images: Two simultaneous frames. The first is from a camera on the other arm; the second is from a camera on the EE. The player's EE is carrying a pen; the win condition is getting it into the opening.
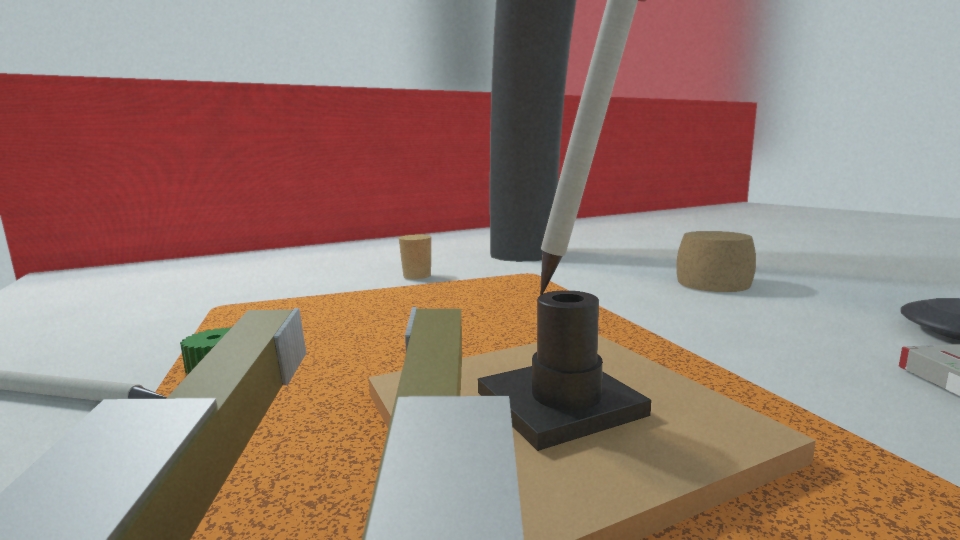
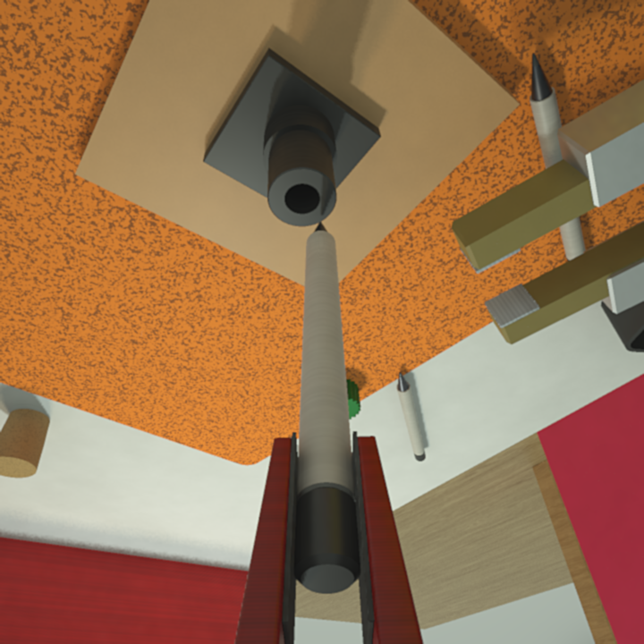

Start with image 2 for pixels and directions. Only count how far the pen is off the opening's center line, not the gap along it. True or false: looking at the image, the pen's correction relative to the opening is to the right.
False
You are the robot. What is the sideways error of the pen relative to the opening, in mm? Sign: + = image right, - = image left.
+6 mm
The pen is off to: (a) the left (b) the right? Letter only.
b
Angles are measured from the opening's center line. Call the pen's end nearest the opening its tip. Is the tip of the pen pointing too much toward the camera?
No
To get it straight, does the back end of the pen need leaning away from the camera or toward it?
Away from the camera
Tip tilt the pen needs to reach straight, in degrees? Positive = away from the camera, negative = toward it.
-15°
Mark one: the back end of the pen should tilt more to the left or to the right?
right
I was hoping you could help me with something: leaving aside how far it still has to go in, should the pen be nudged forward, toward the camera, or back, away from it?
forward
